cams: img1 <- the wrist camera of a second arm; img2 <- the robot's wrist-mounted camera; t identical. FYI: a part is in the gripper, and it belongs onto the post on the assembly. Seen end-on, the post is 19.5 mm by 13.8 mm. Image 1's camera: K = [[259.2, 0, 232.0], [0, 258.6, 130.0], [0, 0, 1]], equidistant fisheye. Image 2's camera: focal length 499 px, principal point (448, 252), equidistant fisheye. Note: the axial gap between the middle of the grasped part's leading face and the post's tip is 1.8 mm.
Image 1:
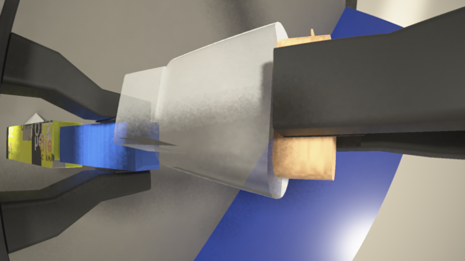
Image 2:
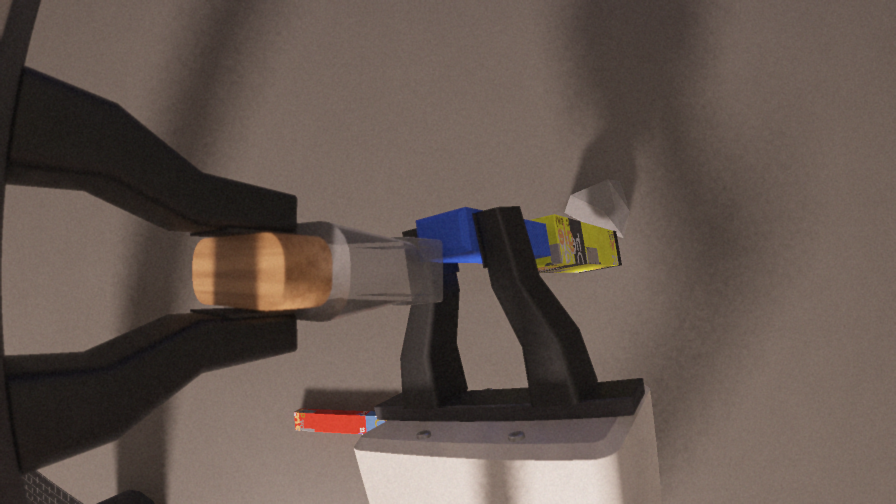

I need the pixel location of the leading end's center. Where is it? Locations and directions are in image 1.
(137, 114)
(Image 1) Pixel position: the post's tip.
(151, 145)
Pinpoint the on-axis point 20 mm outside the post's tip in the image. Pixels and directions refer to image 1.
(192, 145)
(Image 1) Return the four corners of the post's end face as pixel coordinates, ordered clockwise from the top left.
(142, 125), (159, 127), (159, 164), (142, 166)
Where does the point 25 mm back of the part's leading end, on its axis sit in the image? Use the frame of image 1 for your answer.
(192, 110)
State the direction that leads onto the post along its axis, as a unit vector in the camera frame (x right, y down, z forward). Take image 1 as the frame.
[-0.90, 0.03, 0.43]
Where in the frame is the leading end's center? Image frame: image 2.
(410, 271)
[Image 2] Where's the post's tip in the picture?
(438, 234)
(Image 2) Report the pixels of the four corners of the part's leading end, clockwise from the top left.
(380, 242), (443, 239), (443, 302), (380, 299)
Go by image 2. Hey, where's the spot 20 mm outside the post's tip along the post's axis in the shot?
(398, 230)
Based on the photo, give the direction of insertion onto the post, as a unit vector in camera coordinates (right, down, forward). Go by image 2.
[0.55, 0.03, 0.83]
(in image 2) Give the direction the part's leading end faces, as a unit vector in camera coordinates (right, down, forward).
[0.53, 0.03, 0.85]
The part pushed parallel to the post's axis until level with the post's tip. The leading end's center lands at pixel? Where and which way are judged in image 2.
(413, 271)
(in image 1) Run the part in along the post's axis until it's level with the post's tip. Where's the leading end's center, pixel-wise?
(134, 114)
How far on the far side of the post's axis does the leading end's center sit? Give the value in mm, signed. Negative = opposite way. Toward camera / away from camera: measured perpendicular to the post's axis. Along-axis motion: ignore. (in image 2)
+9.1
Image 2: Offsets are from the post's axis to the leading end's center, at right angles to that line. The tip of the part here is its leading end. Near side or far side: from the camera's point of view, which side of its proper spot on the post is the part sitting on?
Far side
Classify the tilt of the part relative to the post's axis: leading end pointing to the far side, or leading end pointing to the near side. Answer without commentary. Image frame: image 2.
Far side
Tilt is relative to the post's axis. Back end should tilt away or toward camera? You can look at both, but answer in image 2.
away
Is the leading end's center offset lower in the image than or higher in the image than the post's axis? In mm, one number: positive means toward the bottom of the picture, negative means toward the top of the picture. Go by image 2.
+12.0
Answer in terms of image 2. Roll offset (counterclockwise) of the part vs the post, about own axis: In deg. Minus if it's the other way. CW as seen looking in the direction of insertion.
-9
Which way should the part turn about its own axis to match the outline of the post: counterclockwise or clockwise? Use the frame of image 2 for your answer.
Counterclockwise
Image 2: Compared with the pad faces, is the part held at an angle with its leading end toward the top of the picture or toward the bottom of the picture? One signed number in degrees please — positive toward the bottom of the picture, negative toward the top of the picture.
0
